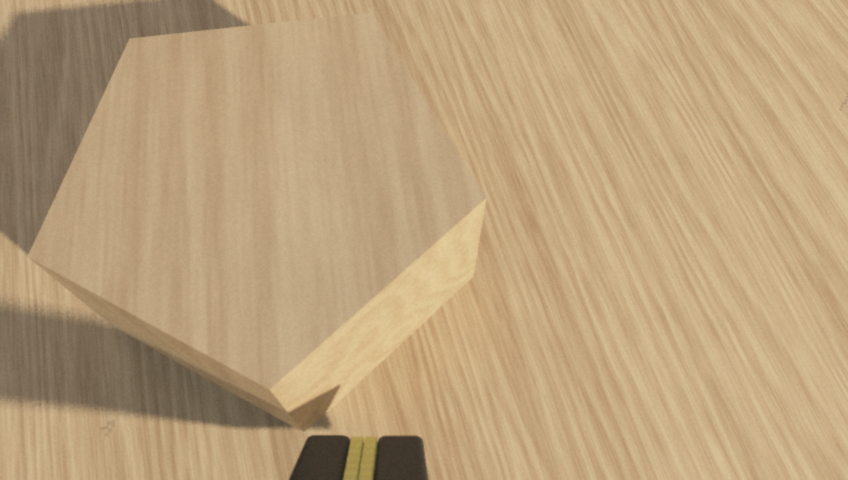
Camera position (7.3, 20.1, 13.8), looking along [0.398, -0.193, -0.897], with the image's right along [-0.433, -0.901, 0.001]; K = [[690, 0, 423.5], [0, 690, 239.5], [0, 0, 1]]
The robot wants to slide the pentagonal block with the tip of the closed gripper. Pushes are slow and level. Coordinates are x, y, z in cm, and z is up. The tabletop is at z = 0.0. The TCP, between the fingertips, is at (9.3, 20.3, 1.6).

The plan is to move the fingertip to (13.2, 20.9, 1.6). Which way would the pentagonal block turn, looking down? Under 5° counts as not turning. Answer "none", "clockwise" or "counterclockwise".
clockwise

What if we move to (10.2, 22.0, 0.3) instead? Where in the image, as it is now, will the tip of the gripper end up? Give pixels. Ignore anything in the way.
(268, 472)

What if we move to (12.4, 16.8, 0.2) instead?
(459, 268)

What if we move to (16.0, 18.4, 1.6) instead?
(321, 134)
